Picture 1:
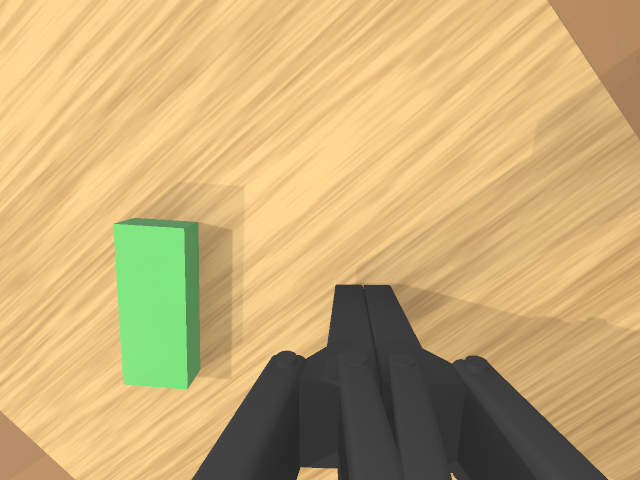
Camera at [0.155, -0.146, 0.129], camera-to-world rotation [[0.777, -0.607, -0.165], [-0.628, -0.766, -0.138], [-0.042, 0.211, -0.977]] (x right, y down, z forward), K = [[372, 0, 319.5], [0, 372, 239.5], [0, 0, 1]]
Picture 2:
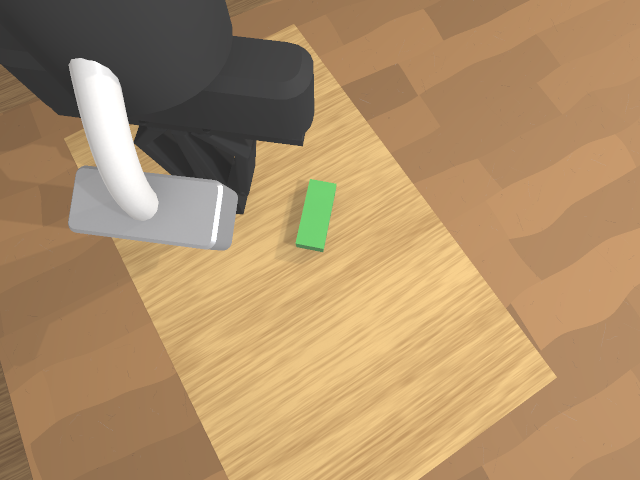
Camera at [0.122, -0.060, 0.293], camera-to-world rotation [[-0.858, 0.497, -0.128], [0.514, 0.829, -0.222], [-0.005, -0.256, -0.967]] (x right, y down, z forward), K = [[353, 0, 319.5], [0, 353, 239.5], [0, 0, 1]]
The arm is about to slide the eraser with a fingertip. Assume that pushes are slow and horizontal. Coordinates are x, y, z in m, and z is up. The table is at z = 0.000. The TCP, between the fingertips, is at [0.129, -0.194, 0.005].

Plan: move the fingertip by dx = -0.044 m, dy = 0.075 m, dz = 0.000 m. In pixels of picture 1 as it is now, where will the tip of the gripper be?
[129, 227]

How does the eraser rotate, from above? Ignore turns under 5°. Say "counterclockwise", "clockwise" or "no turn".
counterclockwise
